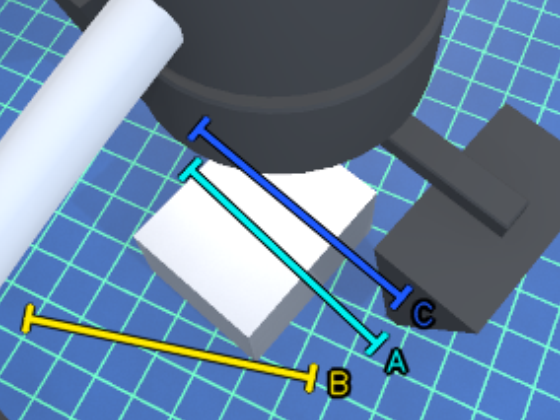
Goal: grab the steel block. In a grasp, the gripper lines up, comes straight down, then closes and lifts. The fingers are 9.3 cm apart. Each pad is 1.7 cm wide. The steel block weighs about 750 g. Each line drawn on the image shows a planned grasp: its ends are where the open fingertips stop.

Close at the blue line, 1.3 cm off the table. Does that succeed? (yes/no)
yes
